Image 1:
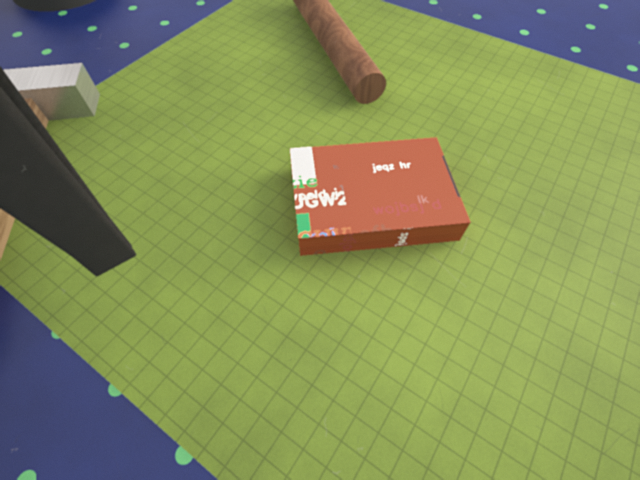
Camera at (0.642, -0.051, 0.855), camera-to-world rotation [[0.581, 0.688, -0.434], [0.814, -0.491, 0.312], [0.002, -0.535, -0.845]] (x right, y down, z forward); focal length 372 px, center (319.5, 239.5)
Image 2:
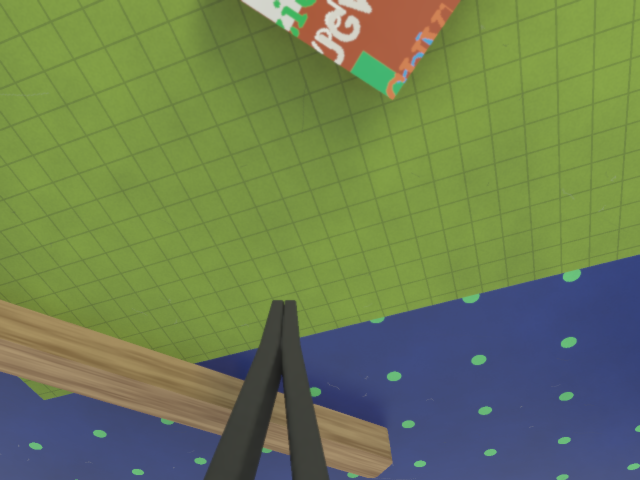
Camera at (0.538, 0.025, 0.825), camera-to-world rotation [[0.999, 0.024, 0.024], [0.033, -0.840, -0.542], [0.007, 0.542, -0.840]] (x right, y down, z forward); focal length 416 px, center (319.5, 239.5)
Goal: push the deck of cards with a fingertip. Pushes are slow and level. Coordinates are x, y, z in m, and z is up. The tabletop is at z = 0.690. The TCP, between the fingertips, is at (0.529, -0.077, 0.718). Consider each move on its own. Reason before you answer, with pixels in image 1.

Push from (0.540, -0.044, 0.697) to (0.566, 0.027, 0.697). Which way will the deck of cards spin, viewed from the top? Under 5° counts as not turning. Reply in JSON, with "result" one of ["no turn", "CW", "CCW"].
Center of mass: (372, 193)
Path: (207, 261) to (356, 228)
Looking along the push, its line passes 0.019 m right of the center of mass.
Pushing on the right turns it counterclockwise.
Answer: {"result": "CCW"}

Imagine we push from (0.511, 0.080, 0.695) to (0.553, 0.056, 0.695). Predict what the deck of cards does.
Center of mass: (372, 193)
Path: (367, 129) to (383, 187)
Looking along the push, its line passes 0.007 m left of the center of mass.
Pushing on the left turns it clockwise.
Answer: It slides, and turns clockwise by about 10° (seen from above).

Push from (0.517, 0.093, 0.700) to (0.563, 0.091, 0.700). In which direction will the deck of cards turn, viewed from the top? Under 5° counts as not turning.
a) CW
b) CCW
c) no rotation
Center of mass: (372, 193)
Path: (391, 119) to (442, 167)
Looking along the push, its line passes 0.044 m left of the center of mass.
Pushing on the left turns it clockwise.
Answer: a
